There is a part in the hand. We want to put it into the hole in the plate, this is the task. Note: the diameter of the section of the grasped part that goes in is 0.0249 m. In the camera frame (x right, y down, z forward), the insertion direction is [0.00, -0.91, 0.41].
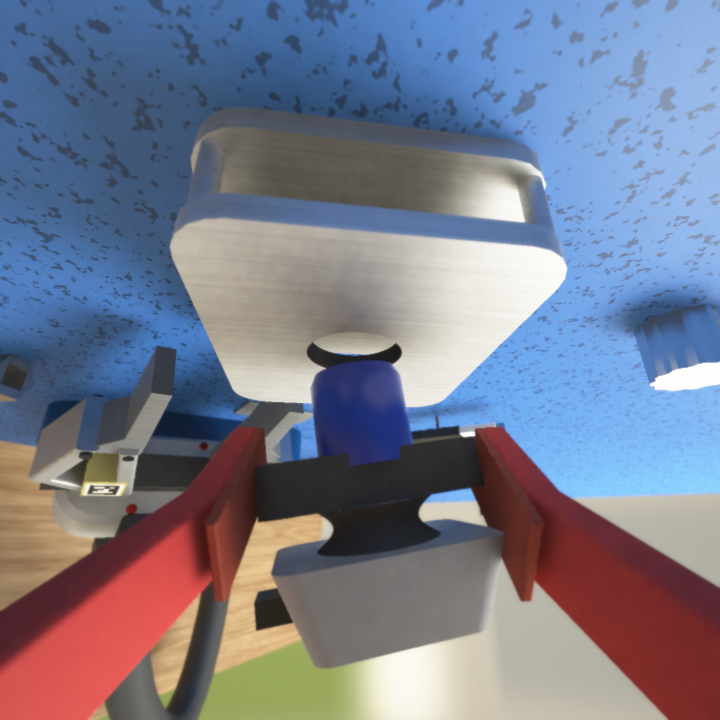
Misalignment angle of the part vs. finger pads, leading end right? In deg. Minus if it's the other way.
-8

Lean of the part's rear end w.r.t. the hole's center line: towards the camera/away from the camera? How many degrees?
away, 7°

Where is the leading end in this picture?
(354, 372)

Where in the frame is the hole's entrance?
(354, 354)

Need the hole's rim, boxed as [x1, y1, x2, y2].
[309, 333, 399, 371]

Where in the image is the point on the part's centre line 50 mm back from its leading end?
(383, 571)

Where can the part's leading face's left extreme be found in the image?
(314, 378)

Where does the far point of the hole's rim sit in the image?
(354, 371)

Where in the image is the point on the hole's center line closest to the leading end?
(354, 372)

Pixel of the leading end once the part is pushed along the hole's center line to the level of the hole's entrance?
(354, 354)
